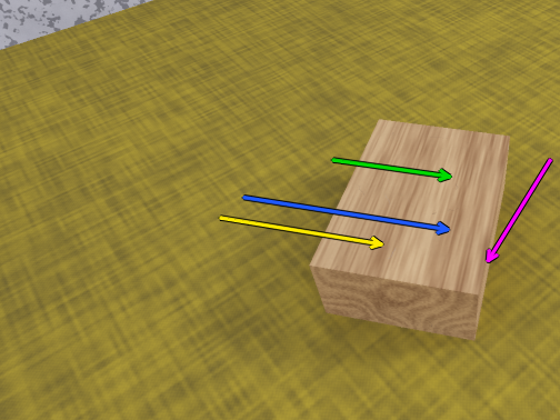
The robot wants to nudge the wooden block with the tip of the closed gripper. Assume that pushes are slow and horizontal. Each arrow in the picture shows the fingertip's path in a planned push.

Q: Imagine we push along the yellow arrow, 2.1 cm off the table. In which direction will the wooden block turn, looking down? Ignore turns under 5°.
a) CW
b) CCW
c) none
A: b

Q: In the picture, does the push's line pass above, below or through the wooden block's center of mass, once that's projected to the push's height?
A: Below it

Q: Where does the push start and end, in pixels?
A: From (220, 217) to (380, 244)
